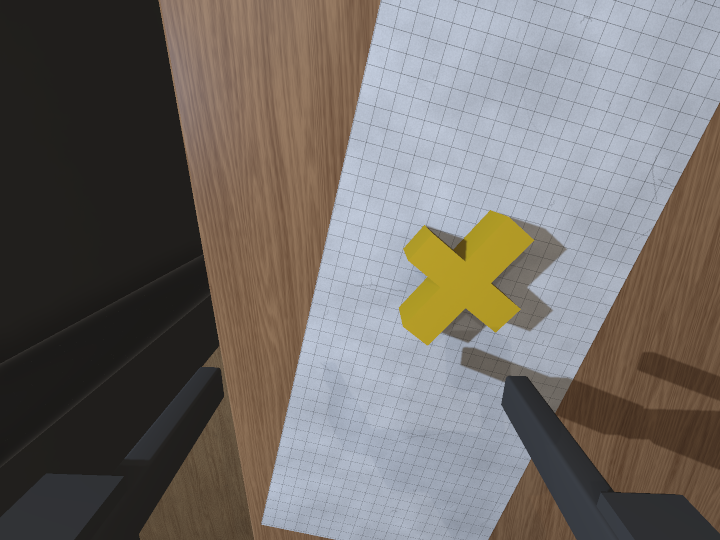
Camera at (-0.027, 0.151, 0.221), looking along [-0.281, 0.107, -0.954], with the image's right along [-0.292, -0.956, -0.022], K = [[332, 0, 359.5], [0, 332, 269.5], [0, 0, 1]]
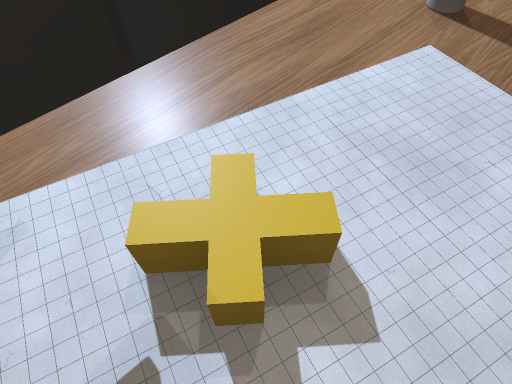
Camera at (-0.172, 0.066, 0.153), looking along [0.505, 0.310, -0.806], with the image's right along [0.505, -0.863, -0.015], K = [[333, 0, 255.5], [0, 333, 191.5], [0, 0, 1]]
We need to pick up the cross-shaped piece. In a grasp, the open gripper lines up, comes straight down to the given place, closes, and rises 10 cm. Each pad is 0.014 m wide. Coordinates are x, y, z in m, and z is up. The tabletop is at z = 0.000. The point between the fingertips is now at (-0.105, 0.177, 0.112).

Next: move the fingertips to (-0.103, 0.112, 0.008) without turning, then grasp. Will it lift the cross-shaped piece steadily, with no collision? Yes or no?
Yes

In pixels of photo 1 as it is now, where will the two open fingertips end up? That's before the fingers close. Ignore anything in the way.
(375, 258) and (539, 262)

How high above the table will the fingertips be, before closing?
0.008 m

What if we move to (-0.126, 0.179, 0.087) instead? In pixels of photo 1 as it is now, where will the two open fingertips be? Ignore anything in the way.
(256, 387) and (484, 394)

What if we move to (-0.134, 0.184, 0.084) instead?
(256, 398) and (475, 404)

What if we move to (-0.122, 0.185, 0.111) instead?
(221, 421) and (487, 430)

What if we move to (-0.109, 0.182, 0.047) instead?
(264, 321) and (451, 326)
